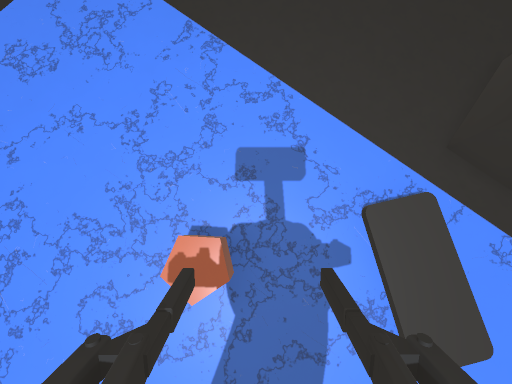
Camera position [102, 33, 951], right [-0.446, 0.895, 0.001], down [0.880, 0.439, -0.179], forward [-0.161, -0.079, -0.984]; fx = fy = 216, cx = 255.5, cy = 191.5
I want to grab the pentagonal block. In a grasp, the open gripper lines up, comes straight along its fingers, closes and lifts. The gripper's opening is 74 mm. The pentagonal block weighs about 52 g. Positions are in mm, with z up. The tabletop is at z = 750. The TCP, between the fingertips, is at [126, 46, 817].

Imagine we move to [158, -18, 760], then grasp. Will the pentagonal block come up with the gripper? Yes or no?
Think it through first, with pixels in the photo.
Open fingertips: [129, 263] and [216, 263]
Their height above the table: 10 mm
Way in: a finger hits the pentagonal block at [217, 289].
Answer: No
